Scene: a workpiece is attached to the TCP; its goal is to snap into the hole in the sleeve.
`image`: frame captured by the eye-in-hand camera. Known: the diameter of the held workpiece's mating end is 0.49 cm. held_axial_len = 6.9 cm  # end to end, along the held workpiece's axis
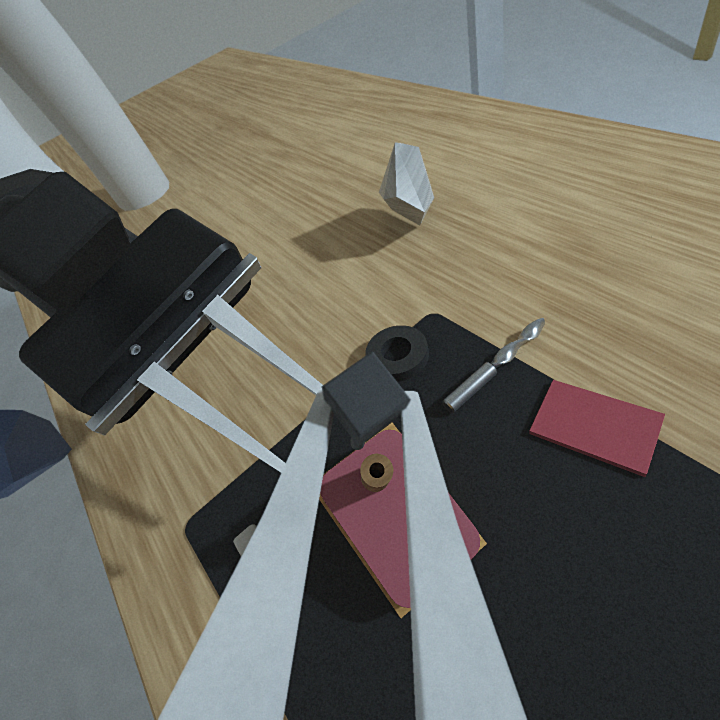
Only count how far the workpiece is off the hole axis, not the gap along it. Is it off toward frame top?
Yes
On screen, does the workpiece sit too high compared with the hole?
Yes
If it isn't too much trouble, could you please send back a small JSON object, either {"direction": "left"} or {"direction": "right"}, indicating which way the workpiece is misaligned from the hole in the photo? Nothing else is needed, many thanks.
{"direction": "left"}
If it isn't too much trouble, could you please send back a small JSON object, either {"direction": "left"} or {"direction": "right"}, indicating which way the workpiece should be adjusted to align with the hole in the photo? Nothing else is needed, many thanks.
{"direction": "right"}
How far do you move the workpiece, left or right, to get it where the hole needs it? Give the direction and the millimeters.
7.9 mm right
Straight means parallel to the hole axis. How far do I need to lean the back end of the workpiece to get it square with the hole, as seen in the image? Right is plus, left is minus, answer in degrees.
-2°
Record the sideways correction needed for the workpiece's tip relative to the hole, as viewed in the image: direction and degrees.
Right, 2°
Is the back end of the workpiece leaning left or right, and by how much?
Right, 2°
